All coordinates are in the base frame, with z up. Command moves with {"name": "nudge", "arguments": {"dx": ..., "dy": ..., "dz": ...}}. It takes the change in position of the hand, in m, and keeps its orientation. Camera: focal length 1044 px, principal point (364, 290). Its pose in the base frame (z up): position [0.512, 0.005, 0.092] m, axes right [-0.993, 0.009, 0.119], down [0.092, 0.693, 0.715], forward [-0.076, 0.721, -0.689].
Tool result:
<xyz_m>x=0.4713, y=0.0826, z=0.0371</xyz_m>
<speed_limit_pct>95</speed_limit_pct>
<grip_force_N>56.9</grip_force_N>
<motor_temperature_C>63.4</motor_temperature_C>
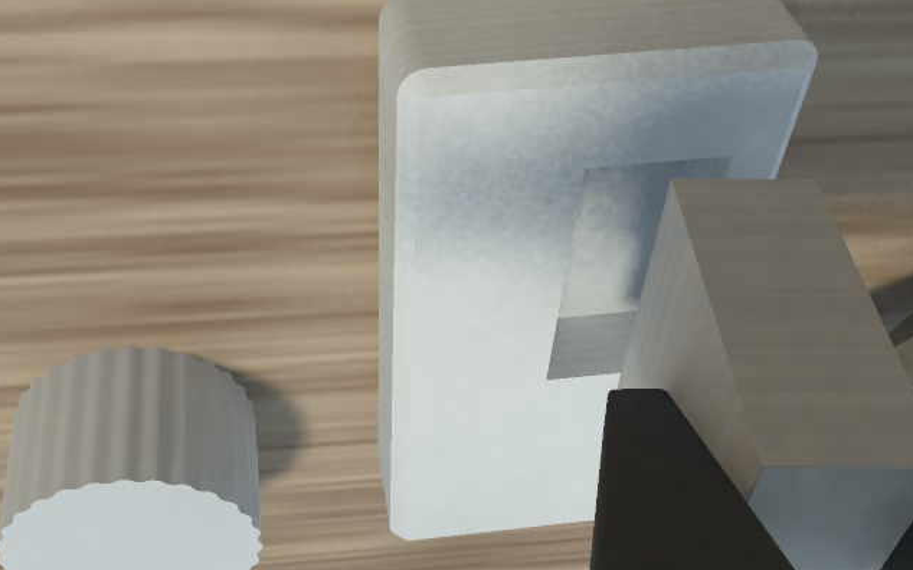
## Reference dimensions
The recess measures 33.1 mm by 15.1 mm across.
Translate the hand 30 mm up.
{"name": "nudge", "arguments": {"dx": 0.0000, "dy": 0.0000, "dz": 0.0300}}
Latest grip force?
56.9 N
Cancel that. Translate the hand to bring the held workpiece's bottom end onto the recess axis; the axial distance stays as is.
{"name": "nudge", "arguments": {"dx": 0.0039, "dy": 0.0058, "dz": 0.0000}}
